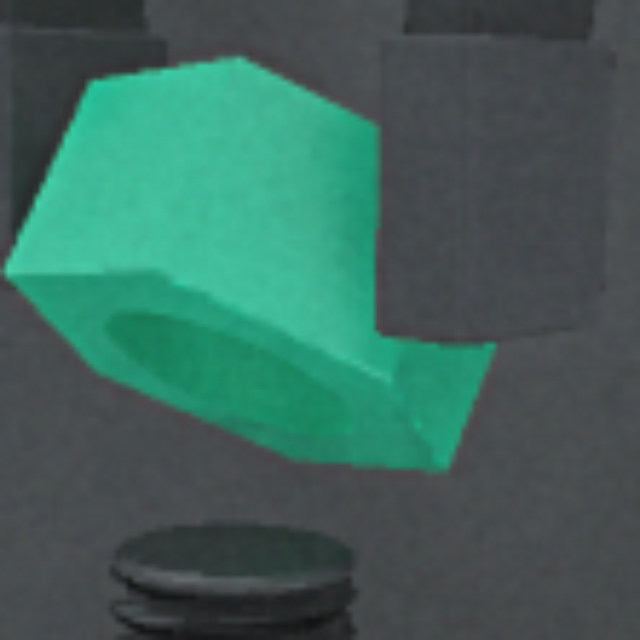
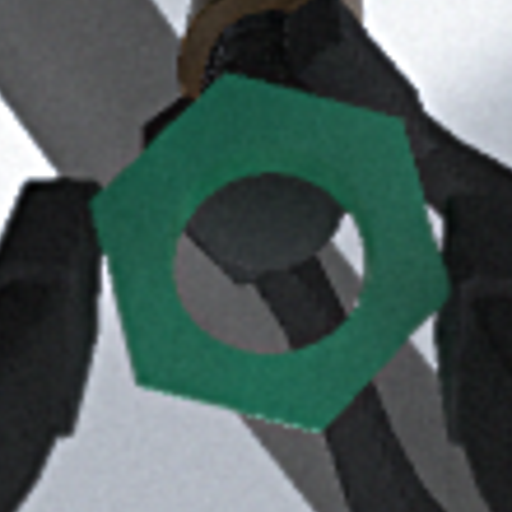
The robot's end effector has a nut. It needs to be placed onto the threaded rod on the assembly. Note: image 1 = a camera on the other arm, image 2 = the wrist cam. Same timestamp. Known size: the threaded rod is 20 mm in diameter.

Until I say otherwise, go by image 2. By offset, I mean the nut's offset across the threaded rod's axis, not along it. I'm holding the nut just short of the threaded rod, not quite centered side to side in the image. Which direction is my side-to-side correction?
Leftward.

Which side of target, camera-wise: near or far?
Far.

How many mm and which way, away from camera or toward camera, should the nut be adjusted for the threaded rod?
2 mm toward the camera.

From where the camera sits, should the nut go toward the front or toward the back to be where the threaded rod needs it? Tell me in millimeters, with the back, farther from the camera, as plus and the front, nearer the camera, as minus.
-2 mm

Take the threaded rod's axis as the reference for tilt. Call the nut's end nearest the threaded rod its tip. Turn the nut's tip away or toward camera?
toward

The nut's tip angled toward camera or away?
away

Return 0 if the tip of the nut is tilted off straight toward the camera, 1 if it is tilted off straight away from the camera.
1
